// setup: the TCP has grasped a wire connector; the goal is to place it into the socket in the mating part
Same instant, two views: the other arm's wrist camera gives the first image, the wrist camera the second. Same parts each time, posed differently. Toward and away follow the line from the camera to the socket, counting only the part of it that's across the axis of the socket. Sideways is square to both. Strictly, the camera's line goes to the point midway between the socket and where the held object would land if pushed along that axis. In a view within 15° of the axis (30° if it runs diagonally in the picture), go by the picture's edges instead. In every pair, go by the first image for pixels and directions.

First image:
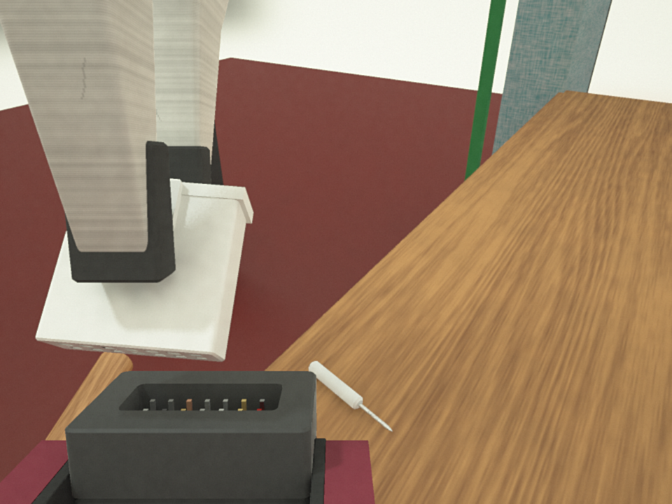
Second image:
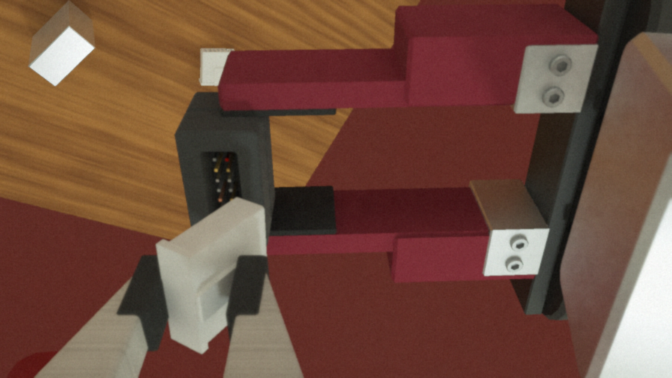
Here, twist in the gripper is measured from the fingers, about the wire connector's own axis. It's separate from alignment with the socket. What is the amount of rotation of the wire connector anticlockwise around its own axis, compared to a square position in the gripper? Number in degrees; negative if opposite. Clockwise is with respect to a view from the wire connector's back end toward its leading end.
-1
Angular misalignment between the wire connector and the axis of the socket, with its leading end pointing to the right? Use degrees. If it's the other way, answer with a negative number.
-14
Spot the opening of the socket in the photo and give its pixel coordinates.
[204, 396]
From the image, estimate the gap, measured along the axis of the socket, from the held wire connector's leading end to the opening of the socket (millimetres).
10.9

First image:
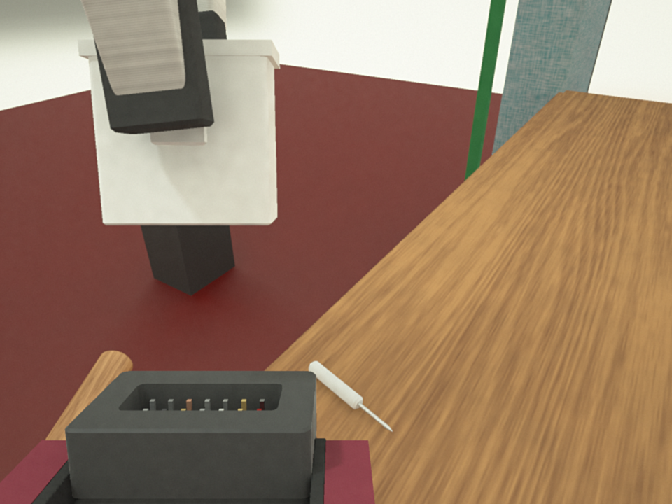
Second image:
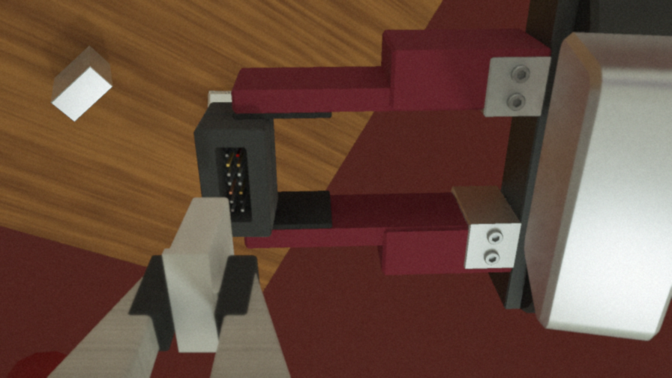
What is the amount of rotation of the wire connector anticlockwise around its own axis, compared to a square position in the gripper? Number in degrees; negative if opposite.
0
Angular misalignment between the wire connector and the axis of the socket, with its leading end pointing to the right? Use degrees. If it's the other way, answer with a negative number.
0
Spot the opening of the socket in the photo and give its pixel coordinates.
[204, 396]
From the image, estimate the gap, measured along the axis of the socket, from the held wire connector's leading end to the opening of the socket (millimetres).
28.2

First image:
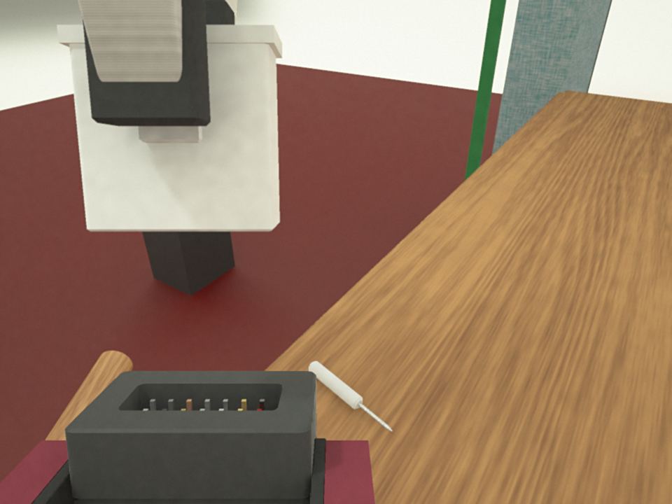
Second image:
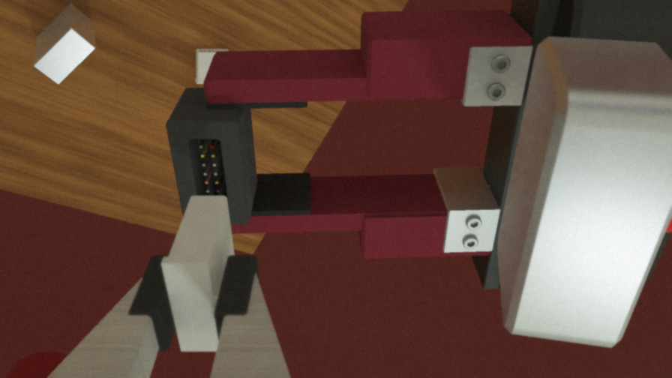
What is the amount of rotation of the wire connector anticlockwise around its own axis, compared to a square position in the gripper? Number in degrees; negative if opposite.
0
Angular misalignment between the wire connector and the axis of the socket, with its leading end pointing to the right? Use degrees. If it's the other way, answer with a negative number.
0
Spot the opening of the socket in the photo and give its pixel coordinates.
[204, 396]
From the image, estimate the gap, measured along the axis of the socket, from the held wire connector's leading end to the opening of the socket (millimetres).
28.3

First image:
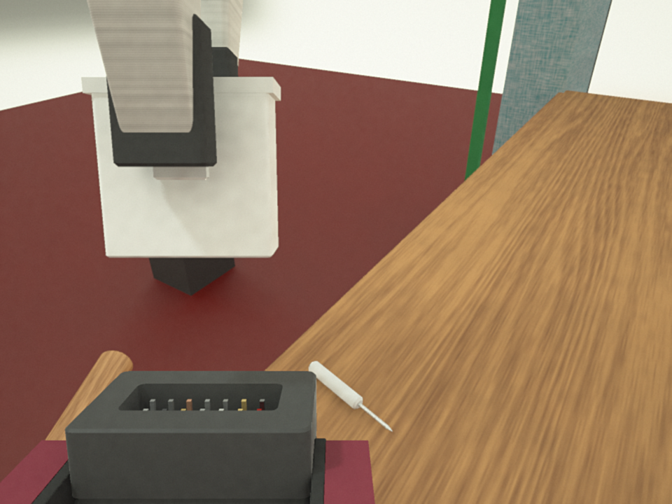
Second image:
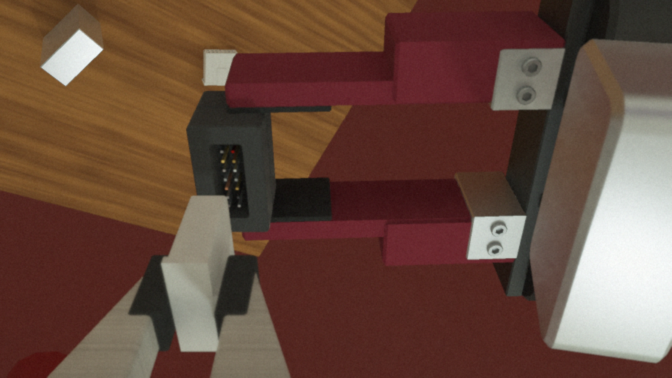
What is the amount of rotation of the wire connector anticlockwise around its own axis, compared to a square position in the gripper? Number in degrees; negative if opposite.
0
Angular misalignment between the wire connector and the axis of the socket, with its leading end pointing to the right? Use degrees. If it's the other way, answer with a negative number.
0
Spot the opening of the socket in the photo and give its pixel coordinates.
[204, 396]
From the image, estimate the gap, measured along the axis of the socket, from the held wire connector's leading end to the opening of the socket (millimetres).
23.6
